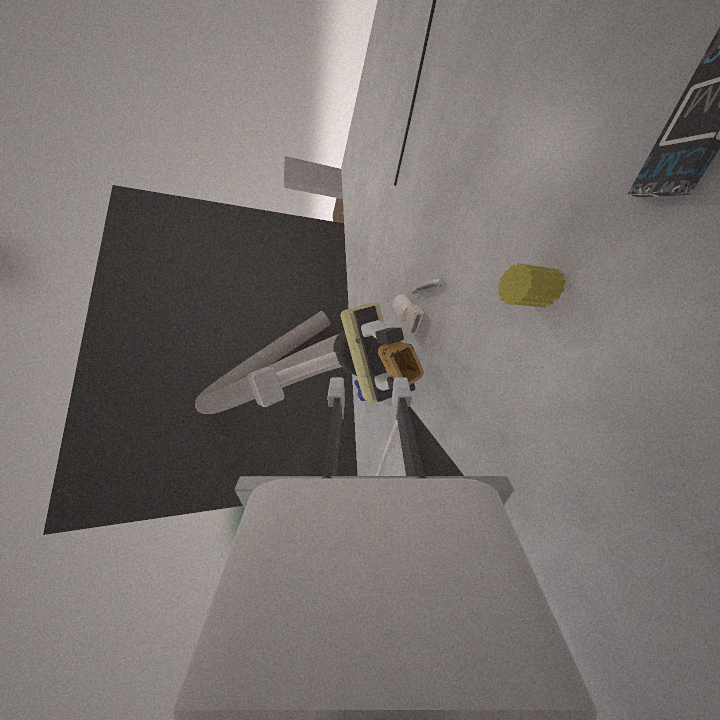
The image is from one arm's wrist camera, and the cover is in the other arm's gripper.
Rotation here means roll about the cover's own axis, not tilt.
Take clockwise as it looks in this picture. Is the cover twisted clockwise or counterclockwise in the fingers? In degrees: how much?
counterclockwise, 12.6°

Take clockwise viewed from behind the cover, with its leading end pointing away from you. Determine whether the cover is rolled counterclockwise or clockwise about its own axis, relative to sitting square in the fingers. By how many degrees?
clockwise, 12.6°

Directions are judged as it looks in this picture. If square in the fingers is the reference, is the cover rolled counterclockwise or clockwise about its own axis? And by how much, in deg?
counterclockwise, 12.6°
